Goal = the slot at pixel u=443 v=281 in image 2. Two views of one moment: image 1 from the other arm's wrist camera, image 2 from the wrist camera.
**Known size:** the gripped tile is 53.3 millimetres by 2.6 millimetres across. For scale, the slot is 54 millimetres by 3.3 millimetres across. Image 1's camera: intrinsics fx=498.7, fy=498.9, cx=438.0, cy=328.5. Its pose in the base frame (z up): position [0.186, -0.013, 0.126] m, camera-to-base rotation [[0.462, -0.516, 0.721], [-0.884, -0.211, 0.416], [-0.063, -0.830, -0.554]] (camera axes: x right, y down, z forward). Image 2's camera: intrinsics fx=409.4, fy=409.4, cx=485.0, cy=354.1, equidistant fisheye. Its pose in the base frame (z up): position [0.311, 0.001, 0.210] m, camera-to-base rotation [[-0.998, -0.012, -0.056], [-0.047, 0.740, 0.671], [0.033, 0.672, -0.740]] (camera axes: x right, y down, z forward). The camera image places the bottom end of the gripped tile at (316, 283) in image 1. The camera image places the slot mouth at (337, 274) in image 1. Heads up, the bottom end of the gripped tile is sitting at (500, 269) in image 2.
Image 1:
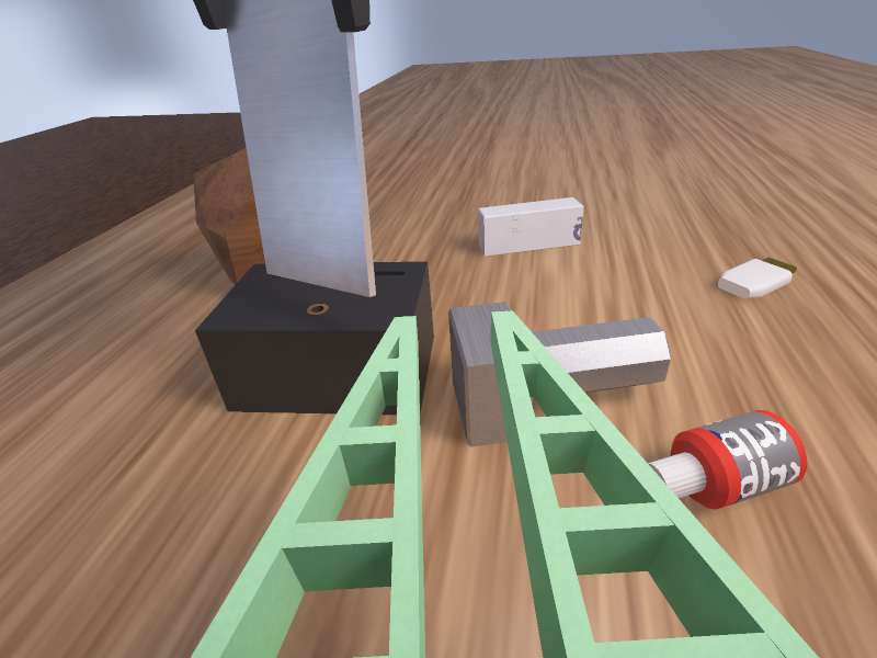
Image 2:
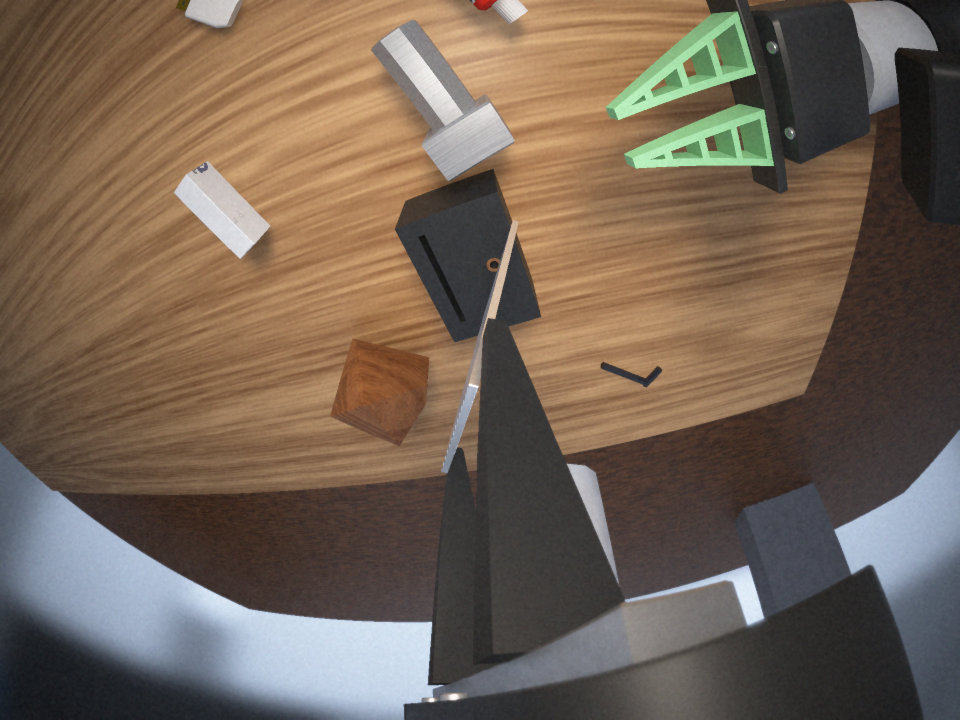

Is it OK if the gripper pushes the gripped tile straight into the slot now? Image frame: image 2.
Not yet. Swing the gripped tile's back end 12 degrees to the right and 4 degrees toward the viewer, pivoting on its tip. Turn it 33 degrees anticlockwise, as seen from its back end. Shift the gripped tile 26.8 mm to the left and 13.2 mm away from the viewer. Then slide it straight in.
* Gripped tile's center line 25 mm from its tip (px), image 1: (306, 207)
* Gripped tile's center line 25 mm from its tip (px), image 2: (491, 304)
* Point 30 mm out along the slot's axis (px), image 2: (440, 317)
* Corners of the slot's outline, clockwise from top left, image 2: (418, 237), (424, 234), (466, 320), (460, 322)
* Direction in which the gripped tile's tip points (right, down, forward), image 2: [0.18, -0.71, 0.68]
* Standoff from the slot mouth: 11.9 mm
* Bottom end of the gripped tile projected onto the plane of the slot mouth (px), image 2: (498, 257)
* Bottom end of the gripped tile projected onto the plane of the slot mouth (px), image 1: (323, 314)
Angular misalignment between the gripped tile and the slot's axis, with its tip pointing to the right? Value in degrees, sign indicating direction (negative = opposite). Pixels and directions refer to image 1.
-5
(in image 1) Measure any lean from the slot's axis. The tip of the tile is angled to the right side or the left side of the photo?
It is angled to the left side.
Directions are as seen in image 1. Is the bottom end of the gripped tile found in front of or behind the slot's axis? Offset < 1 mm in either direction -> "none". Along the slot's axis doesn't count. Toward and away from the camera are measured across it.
In front
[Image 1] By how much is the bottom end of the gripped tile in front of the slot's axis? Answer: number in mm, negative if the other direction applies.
+28.9
